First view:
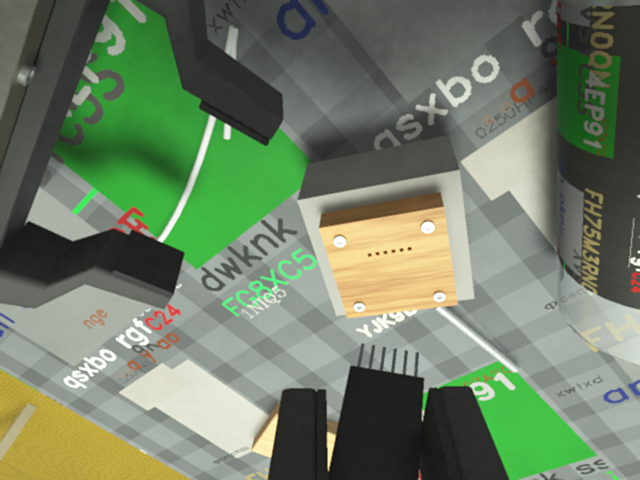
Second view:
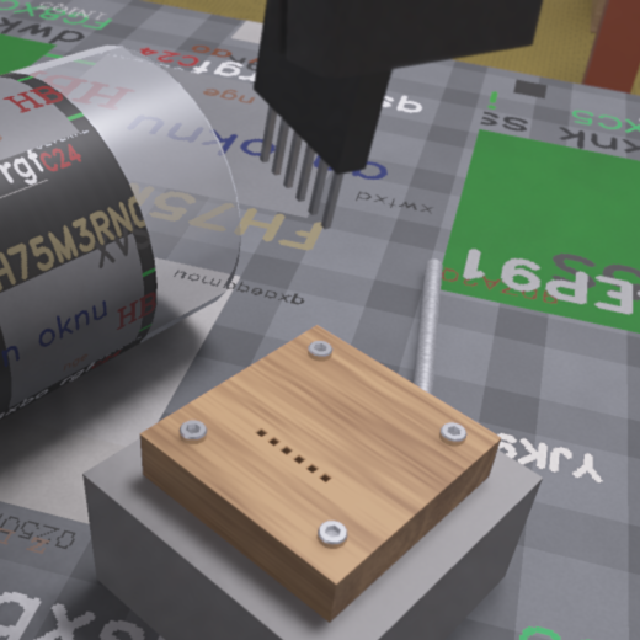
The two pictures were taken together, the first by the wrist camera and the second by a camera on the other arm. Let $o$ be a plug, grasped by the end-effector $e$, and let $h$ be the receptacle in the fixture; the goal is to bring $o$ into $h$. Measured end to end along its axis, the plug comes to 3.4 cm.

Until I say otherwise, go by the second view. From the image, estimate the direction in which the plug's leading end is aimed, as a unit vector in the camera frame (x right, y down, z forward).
[-0.20, 0.65, 0.73]
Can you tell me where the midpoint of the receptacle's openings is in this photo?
(292, 454)
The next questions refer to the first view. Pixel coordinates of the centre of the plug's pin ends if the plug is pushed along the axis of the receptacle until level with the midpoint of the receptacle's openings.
(386, 240)
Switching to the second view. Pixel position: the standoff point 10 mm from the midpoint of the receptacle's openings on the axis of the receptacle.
(297, 403)
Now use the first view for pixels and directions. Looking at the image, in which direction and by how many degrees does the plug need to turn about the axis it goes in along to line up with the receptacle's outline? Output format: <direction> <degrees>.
counterclockwise 14
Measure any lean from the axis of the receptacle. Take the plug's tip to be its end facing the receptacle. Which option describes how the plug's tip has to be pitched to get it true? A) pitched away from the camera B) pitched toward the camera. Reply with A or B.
A
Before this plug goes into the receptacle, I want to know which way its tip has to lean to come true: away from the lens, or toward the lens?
Away from the lens
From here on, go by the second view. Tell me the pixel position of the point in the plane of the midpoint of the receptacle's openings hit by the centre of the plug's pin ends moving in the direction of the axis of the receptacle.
(272, 469)
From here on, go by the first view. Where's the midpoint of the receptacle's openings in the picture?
(389, 251)
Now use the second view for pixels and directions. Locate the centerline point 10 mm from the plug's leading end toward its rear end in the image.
(311, 108)
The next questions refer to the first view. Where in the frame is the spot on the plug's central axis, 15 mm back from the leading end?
(382, 404)
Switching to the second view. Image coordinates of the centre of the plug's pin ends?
(293, 192)
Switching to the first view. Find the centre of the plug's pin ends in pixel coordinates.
(389, 348)
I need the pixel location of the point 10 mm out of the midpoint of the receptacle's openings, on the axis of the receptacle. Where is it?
(390, 271)
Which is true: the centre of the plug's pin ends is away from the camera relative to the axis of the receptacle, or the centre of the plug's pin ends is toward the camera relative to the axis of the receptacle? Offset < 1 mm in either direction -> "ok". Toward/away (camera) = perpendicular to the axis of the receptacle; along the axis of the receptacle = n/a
toward
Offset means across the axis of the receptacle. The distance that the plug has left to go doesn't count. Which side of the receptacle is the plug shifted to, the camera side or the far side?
The camera side, 4 mm.
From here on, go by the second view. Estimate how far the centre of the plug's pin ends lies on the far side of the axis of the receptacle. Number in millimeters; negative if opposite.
-3
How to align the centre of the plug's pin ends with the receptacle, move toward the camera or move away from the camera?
away
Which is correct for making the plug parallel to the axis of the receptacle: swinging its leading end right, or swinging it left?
right
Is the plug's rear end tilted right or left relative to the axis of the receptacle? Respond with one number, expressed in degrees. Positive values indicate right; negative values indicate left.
6
